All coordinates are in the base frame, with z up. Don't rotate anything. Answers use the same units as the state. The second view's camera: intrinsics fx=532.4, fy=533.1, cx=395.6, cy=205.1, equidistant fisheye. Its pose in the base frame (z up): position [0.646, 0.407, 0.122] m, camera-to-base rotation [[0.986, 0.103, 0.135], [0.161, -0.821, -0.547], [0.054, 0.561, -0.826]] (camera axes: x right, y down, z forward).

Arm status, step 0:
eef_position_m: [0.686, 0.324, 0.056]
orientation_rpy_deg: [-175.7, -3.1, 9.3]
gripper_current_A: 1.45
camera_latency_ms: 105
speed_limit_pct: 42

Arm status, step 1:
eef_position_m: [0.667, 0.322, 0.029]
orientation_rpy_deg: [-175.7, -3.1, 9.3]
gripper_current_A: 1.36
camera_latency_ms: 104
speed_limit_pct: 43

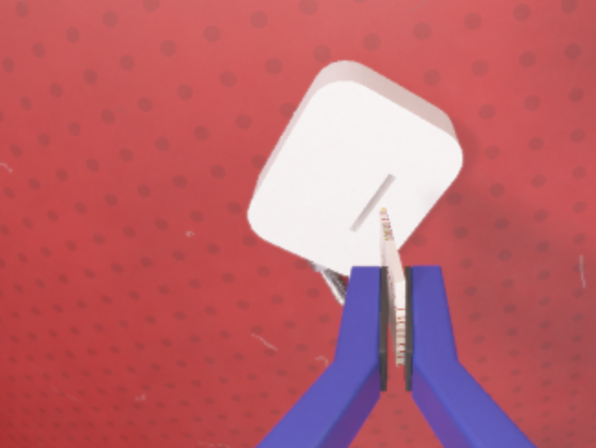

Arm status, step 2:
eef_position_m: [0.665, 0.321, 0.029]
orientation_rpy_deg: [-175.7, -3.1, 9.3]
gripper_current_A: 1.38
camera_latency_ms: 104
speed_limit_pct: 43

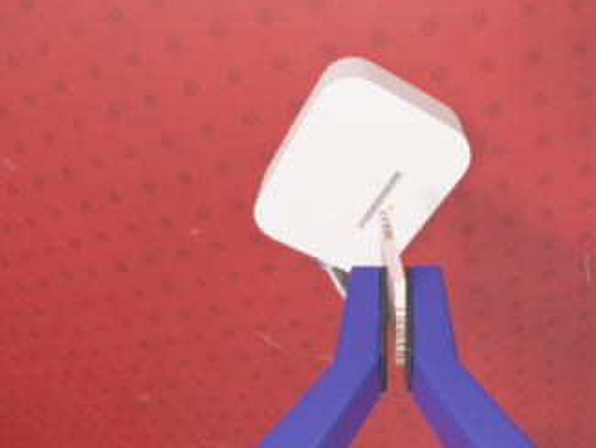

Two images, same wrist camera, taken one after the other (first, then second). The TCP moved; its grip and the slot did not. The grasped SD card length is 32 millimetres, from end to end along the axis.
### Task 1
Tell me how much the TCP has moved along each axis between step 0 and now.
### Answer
[-0.021, -0.003, -0.027]
